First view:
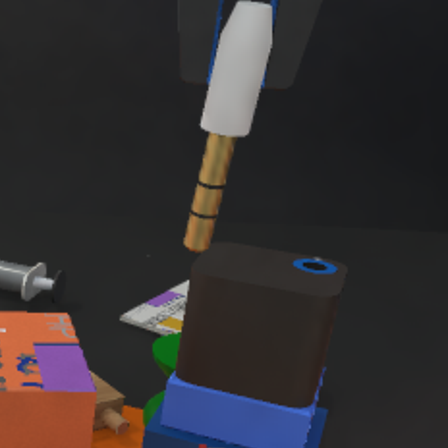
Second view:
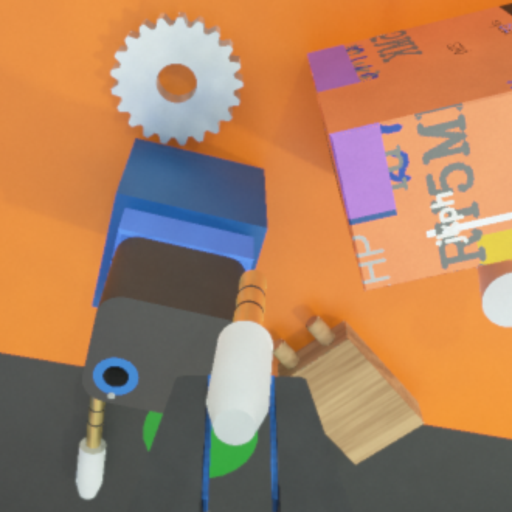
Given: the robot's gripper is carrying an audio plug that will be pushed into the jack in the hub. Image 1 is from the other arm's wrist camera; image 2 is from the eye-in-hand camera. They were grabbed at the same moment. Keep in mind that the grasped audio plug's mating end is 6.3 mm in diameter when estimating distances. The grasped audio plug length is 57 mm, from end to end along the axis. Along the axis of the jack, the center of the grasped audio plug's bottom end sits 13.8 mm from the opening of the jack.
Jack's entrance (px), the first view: (314, 266)
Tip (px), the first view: (195, 248)
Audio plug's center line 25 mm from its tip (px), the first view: (219, 150)
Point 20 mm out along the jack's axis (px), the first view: (330, 198)
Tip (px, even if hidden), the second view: (253, 280)
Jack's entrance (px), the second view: (115, 376)
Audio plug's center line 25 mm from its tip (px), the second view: (246, 333)
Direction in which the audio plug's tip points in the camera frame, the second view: [0.06, -0.33, 0.94]
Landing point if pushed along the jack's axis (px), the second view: (253, 252)
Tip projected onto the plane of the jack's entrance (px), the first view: (187, 299)
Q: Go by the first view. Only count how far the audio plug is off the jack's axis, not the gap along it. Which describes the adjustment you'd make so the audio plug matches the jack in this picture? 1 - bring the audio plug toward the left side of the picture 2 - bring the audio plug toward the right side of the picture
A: 2
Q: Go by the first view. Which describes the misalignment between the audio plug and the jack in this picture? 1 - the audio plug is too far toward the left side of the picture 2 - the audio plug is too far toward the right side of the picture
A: 1
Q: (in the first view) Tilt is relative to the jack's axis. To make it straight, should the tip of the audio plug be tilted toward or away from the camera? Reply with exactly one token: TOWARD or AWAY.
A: TOWARD
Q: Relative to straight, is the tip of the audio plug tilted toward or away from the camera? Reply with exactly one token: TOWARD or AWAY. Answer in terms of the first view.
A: AWAY
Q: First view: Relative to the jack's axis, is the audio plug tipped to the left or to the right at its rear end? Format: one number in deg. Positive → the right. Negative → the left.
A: 4
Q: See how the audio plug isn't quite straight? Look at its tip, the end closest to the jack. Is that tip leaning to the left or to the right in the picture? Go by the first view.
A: Left
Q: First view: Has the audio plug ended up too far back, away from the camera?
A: No
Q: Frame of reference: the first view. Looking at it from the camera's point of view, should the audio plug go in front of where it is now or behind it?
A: behind
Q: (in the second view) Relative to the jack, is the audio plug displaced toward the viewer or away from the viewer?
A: Toward the viewer
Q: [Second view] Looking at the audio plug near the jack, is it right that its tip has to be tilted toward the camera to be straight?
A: Yes
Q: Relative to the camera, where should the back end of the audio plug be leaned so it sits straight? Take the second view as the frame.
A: Away from the camera
